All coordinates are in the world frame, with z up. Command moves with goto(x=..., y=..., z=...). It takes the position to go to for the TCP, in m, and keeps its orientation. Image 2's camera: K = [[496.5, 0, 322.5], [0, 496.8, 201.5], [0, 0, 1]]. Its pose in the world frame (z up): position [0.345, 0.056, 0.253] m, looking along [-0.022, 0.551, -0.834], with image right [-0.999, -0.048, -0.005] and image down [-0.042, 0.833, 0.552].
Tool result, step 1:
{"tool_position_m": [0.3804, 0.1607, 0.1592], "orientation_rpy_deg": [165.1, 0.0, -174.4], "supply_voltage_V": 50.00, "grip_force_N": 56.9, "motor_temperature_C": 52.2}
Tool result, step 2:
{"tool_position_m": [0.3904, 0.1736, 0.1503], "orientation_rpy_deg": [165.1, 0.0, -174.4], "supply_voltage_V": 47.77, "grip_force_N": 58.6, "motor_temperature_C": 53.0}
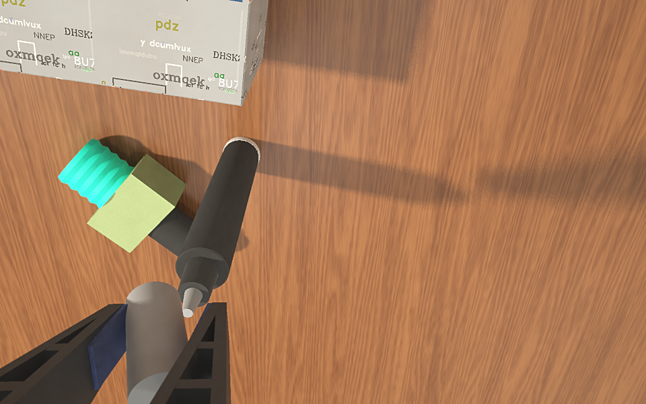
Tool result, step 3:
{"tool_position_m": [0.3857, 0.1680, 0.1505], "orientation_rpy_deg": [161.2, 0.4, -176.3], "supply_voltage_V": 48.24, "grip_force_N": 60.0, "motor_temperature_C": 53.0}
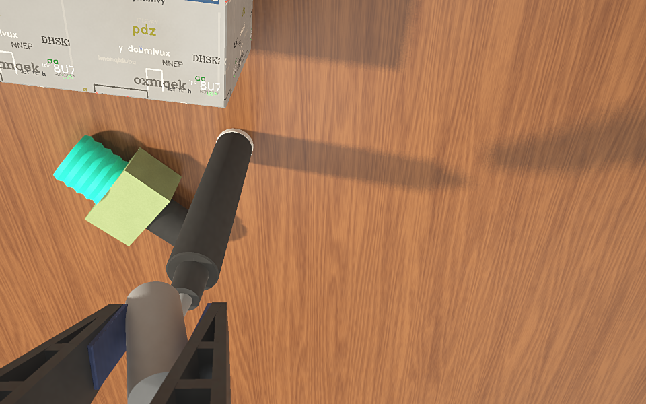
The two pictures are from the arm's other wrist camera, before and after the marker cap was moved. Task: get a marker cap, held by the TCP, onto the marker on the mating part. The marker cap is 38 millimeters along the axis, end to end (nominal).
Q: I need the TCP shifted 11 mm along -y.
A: goto(x=0.3857, y=0.1570, z=0.1505)
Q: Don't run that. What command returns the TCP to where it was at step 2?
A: goto(x=0.3904, y=0.1736, z=0.1503)
